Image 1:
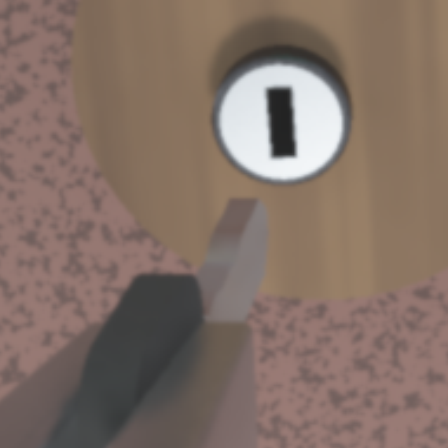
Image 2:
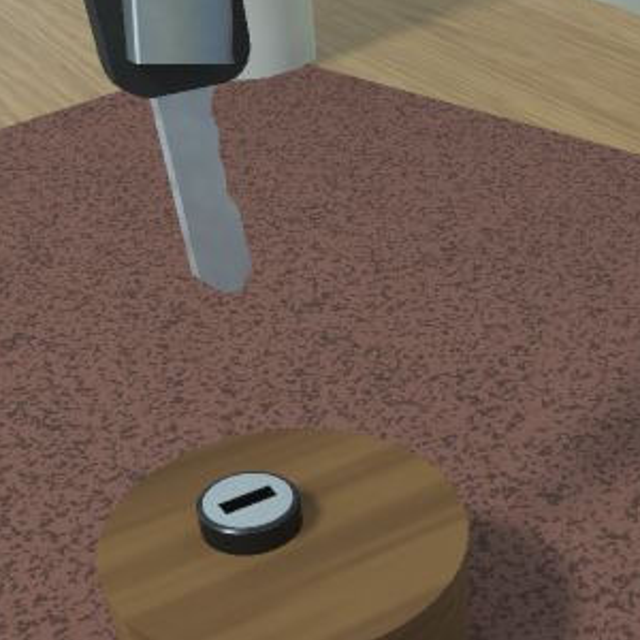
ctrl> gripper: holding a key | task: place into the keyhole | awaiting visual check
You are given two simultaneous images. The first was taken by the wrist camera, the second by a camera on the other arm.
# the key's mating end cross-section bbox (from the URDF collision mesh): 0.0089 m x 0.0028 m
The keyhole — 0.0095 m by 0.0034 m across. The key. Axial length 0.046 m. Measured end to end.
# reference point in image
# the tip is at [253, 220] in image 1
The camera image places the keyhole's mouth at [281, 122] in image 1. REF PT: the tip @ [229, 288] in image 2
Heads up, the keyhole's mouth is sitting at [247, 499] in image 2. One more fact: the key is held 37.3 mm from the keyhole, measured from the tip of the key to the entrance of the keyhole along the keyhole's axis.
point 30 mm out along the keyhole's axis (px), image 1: [260, 217]
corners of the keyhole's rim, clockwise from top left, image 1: [264, 86], [292, 85], [297, 157], [270, 158]
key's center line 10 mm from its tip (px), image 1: [231, 265]
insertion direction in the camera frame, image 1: [-0.11, -0.35, 0.93]
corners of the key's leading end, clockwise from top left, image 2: [217, 288], [233, 283], [241, 288], [225, 293]
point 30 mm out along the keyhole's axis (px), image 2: [219, 338]
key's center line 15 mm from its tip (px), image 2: [205, 182]
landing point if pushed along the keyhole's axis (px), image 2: [262, 494]
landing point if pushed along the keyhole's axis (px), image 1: [281, 101]

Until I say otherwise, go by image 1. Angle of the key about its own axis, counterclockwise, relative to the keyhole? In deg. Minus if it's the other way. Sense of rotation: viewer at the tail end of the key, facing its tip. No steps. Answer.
0

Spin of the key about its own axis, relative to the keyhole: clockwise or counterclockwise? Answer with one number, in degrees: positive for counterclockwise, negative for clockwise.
0

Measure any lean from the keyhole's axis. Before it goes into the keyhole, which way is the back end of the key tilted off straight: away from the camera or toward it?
The back end is tilted 3° away from the camera.

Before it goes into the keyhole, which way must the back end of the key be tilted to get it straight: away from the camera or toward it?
The back end must be tilted 3° toward the camera.

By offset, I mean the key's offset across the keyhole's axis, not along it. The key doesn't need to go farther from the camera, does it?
Yes, it does.

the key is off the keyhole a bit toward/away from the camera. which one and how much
toward, 2.6 mm

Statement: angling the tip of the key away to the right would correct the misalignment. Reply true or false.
false

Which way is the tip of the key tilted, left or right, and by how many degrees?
Right, 6 degrees

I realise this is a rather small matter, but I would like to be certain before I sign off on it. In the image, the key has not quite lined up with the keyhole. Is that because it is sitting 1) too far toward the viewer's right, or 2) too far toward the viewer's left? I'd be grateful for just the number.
2

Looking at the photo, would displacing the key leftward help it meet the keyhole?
No

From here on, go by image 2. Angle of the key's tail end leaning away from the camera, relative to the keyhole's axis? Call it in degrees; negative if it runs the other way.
+6

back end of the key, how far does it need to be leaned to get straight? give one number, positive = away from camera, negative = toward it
-6°
